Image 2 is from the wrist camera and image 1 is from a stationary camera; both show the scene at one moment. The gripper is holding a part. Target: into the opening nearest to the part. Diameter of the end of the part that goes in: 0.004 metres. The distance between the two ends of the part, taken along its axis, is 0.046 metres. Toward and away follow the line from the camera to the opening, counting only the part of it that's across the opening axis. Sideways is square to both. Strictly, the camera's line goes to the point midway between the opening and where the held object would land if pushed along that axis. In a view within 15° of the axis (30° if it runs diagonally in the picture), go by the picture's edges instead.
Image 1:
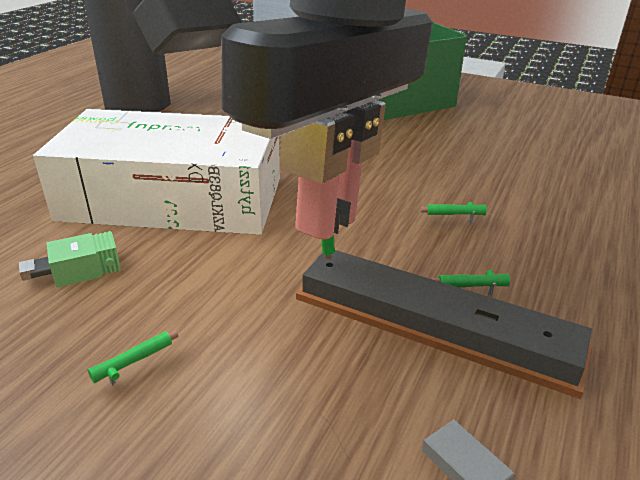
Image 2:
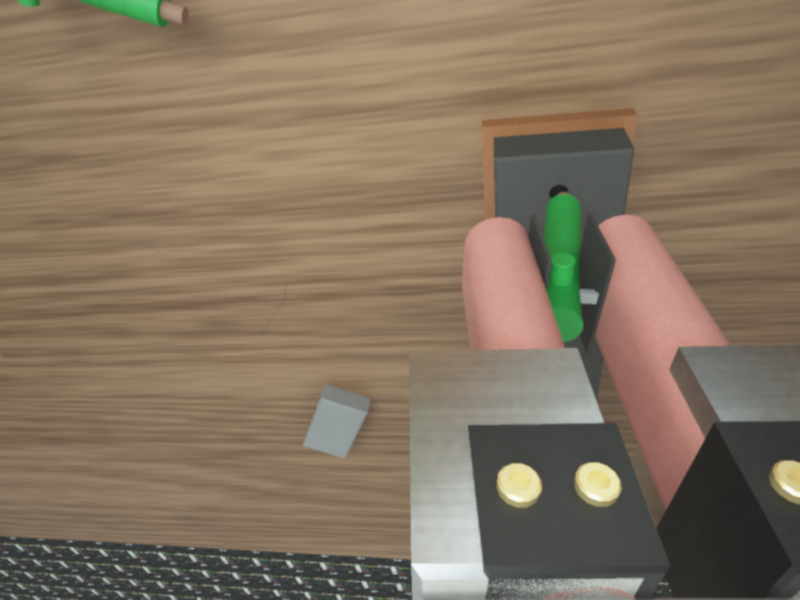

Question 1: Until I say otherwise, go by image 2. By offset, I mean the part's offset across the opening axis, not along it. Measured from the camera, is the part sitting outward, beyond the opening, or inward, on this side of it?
Inward
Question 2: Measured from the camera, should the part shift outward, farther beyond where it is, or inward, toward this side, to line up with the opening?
Outward
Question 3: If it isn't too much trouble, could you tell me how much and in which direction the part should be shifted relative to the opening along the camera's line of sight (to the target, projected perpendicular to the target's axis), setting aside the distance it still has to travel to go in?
0.7 mm away from the camera
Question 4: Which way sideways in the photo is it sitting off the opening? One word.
right
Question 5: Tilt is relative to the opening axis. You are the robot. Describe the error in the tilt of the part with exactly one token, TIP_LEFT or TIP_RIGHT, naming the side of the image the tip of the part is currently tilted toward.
TIP_RIGHT
